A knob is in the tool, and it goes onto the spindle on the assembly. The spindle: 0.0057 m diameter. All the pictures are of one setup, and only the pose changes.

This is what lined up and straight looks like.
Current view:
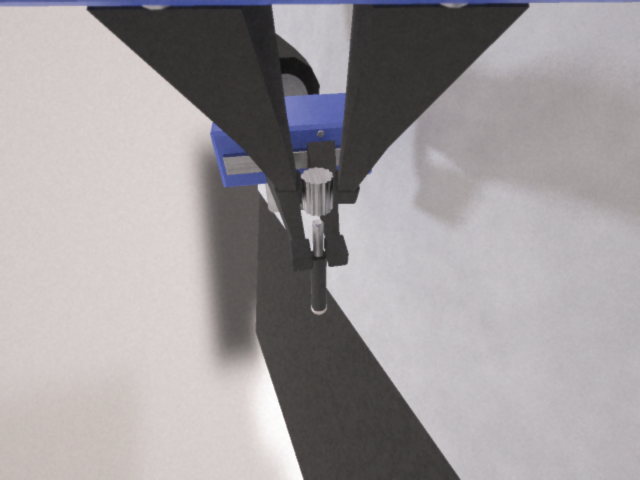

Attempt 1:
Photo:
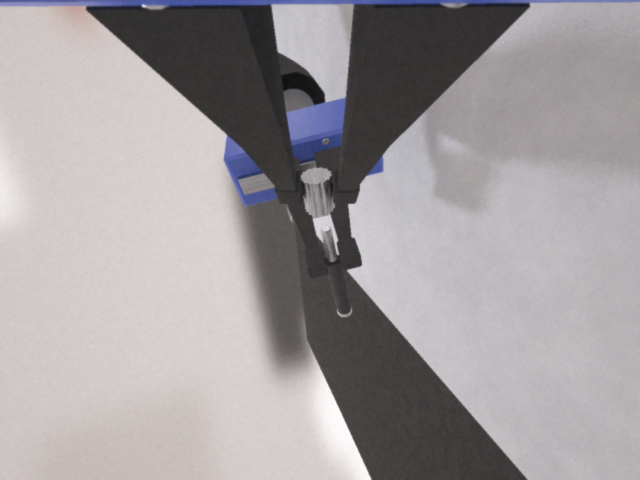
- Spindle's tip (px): [325, 228]

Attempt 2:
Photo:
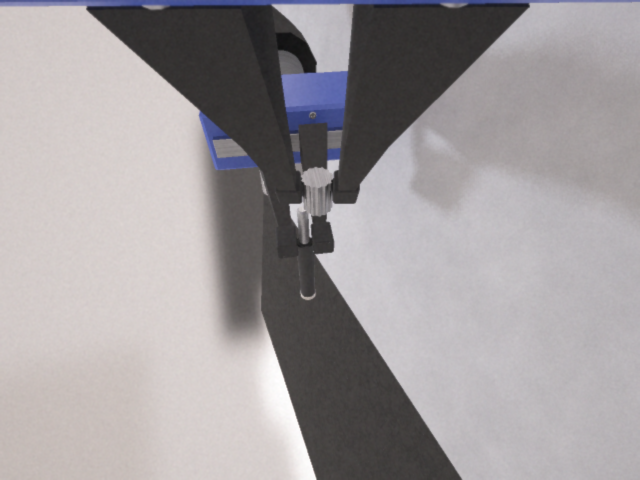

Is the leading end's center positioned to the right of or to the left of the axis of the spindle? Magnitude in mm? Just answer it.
Right, 8 mm
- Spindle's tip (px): [302, 209]

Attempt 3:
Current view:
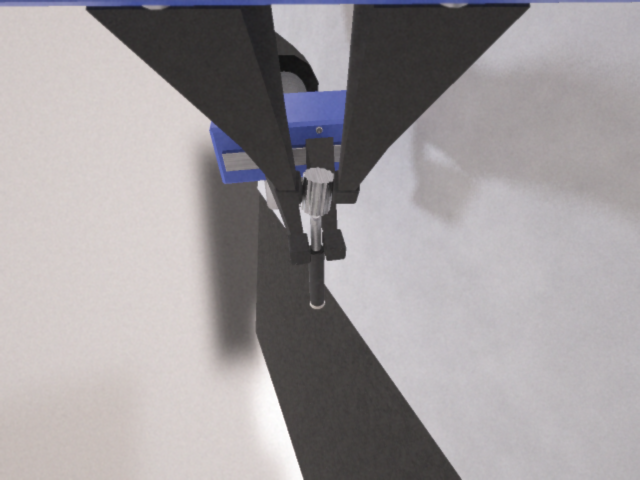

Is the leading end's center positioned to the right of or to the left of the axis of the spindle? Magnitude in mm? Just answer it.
0 mm
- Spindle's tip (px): [315, 215]
